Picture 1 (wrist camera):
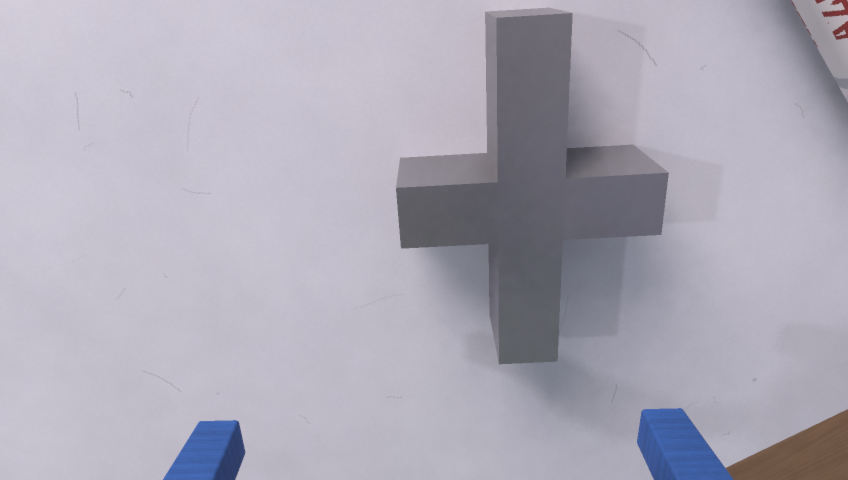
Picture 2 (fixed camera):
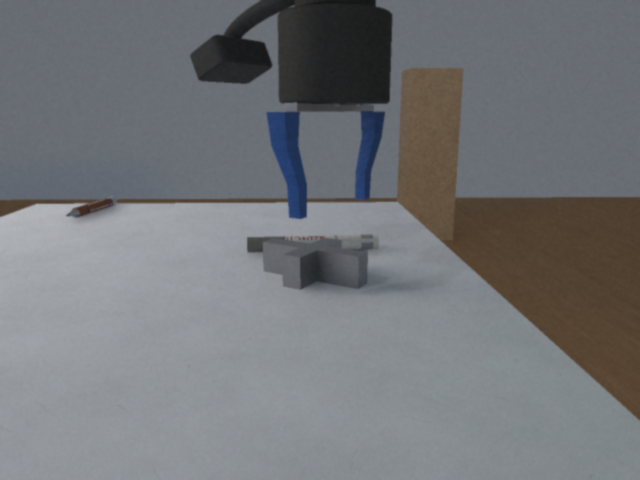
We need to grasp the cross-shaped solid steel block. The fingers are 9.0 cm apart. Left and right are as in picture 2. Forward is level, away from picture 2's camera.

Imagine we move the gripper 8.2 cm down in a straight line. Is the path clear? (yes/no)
no
